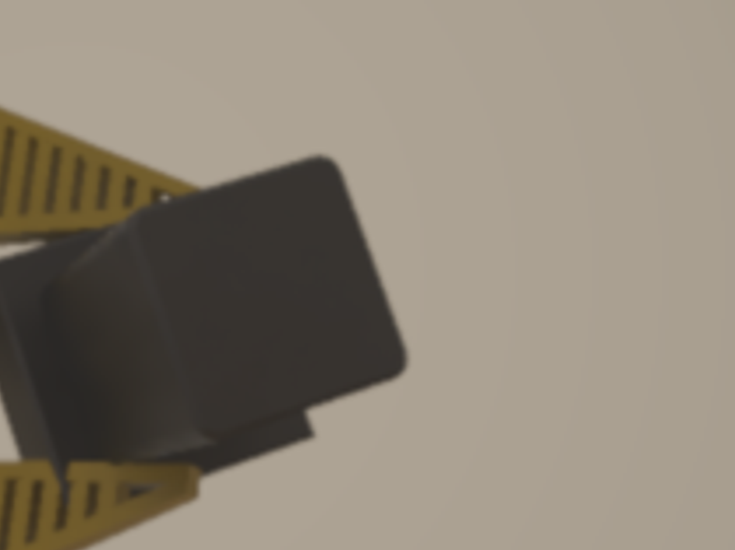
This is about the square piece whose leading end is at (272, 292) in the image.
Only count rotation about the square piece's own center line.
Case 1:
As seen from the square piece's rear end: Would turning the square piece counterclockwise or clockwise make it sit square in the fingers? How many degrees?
28° counterclockwise

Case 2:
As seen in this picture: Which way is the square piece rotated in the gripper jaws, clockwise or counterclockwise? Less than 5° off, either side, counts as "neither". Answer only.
Counterclockwise

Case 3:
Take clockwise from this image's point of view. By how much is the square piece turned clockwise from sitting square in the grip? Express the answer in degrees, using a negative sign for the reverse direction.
-28
